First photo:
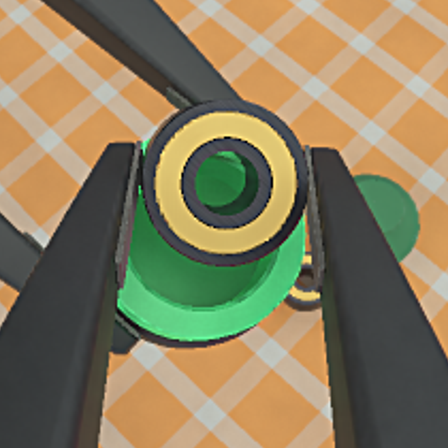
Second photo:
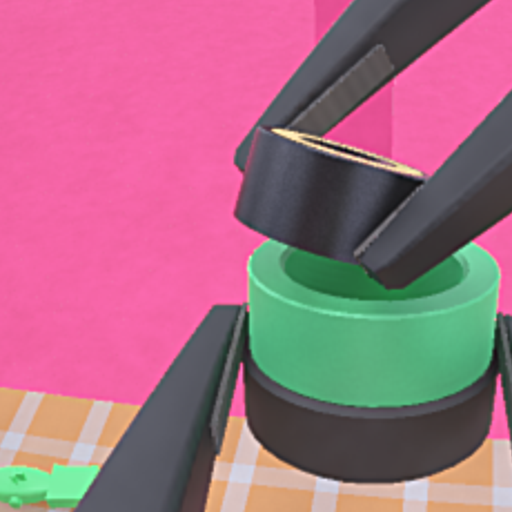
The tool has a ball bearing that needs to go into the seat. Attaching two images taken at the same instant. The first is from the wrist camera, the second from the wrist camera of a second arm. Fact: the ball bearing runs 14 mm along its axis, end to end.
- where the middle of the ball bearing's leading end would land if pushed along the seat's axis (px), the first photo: (212, 183)
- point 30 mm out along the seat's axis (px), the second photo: (382, 75)
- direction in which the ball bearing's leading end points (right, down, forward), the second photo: [-0.30, 0.93, 0.21]
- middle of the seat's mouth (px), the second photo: (374, 260)
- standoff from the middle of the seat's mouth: 5 mm
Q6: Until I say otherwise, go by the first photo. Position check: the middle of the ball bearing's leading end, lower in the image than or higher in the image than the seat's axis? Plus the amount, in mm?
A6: higher, 9 mm
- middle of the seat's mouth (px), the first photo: (201, 230)
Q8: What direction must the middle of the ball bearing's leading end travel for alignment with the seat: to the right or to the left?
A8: left
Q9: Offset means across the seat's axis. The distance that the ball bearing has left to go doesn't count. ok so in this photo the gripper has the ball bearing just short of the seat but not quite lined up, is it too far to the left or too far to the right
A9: too far to the right
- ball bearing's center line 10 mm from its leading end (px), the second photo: (340, 174)
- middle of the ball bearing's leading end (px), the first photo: (216, 177)
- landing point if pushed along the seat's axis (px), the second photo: (321, 269)
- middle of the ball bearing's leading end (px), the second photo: (321, 237)
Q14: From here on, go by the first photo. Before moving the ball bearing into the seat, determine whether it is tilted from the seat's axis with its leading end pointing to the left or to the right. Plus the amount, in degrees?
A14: right, 1.6°
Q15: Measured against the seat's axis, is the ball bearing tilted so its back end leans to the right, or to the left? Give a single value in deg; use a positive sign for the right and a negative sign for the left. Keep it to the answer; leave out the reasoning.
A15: -1.6
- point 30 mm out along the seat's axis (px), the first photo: (230, 197)
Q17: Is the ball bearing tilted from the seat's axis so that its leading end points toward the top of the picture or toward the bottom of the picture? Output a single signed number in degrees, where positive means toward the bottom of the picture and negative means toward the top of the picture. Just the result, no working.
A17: -18.2
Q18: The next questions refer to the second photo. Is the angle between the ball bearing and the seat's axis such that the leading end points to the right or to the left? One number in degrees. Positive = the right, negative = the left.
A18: -15.2
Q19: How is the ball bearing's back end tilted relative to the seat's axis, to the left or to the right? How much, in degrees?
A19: right, 15.2°
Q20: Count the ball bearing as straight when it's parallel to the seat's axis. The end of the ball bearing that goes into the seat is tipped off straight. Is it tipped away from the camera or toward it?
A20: toward
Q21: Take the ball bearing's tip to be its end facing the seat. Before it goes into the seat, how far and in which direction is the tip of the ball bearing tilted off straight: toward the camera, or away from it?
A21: 10.2° toward the camera
